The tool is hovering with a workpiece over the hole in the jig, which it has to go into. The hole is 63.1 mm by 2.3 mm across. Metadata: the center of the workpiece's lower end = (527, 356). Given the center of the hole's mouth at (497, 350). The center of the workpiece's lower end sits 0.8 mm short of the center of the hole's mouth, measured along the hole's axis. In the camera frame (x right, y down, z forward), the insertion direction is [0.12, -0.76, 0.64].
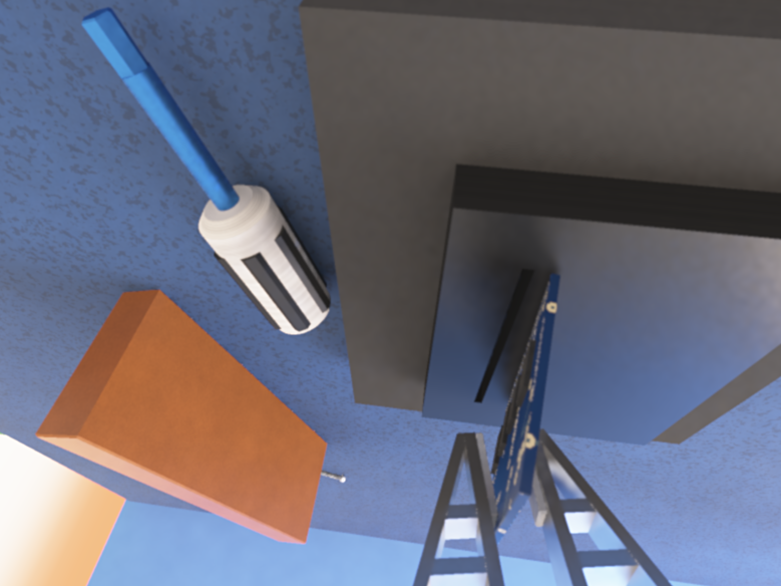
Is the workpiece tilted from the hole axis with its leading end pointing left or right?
Right

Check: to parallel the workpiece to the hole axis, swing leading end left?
Yes

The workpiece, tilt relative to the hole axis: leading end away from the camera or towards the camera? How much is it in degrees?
Away, 3°

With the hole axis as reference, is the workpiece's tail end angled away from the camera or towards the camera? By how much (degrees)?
Towards, 3°

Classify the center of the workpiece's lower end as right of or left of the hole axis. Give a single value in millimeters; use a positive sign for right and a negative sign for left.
6.8

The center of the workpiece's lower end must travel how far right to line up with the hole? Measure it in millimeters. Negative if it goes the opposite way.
-6.8

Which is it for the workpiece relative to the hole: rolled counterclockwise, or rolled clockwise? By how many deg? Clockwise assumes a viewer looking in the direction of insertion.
Counterclockwise, 3°

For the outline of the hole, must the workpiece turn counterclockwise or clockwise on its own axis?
Clockwise

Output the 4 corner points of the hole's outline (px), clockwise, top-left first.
(521, 269), (534, 271), (482, 402), (473, 401)

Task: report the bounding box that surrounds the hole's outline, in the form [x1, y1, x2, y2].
[473, 269, 534, 402]

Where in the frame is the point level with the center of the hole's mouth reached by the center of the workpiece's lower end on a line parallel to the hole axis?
(527, 353)
